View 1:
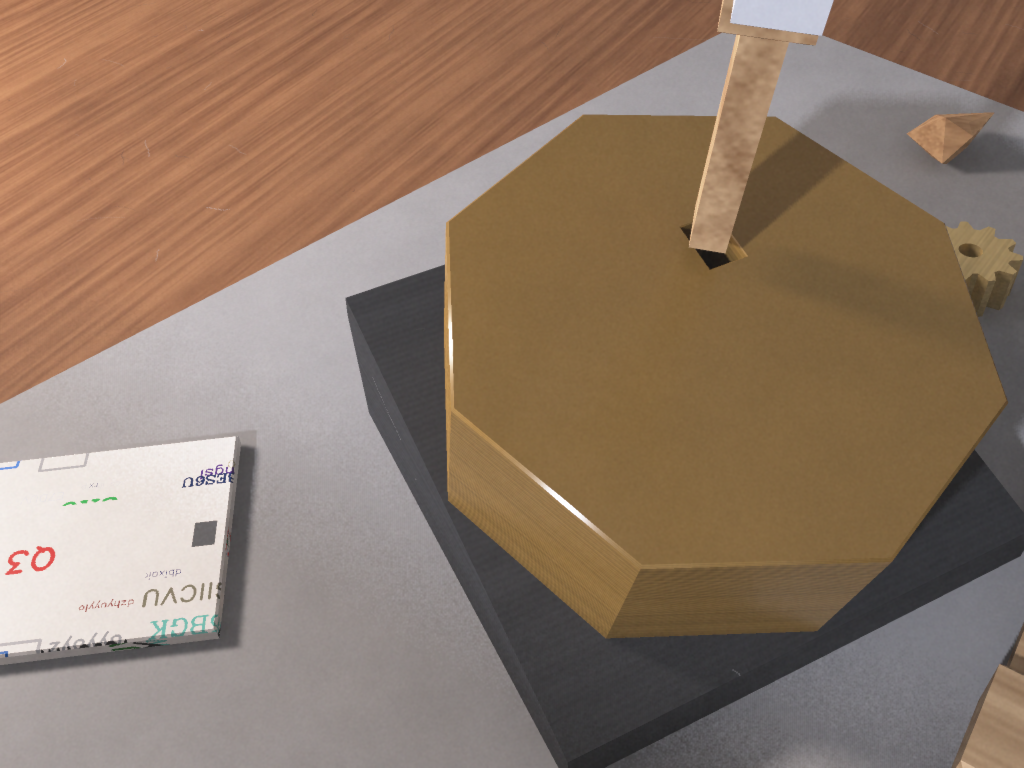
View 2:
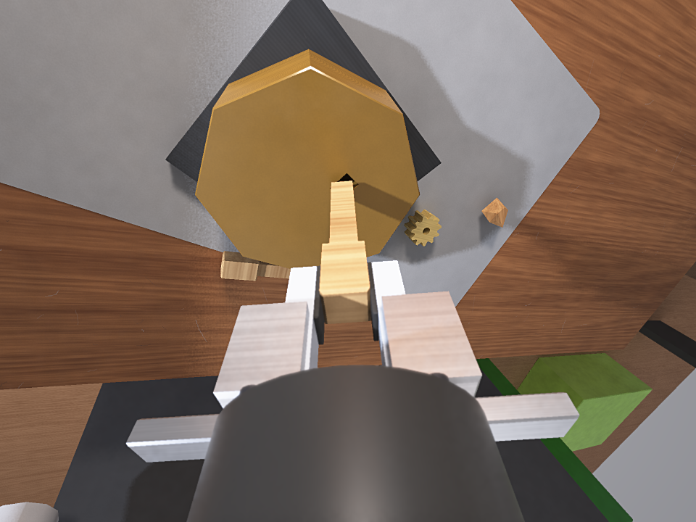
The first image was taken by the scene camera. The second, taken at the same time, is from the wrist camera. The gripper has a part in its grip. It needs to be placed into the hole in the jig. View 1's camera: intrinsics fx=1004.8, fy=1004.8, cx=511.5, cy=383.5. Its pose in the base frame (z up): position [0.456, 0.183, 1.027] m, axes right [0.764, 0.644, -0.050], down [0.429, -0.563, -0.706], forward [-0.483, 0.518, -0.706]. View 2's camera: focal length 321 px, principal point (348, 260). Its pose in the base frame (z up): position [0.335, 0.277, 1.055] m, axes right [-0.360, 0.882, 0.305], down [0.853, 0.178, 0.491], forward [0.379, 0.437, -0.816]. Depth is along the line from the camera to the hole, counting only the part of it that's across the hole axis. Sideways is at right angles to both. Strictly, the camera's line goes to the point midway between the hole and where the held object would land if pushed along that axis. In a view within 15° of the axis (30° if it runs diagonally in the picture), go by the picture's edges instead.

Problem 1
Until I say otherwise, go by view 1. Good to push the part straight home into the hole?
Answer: Not yet. Swing the part's rear end 3 deg right and 5 deg farther from the camera, pivoting on its leading end. Roll it 38 deg counterclockwise, as seen from its rear end. Shift the part 1.5 mm right and 1.5 mm farther from the camera. Then slide it straight in.
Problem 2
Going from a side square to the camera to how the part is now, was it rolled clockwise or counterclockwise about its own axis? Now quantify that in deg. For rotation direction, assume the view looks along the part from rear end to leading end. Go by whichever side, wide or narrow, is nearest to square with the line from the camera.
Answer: 5 deg counterclockwise
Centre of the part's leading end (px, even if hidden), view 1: (709, 230)
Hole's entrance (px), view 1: (713, 241)
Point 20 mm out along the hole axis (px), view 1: (736, 179)
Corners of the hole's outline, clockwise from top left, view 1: (680, 226), (716, 214), (746, 255), (710, 268)
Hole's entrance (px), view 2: (344, 186)
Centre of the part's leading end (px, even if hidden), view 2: (342, 188)
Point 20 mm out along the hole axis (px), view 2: (348, 206)
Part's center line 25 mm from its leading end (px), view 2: (343, 211)
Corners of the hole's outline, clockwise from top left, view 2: (329, 188), (346, 173), (358, 184), (341, 199)
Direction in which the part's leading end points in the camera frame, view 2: [-0.03, -0.62, 0.79]
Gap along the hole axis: 4.5 mm
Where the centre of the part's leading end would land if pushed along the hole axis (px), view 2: (341, 184)
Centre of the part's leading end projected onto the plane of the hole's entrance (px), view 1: (705, 243)
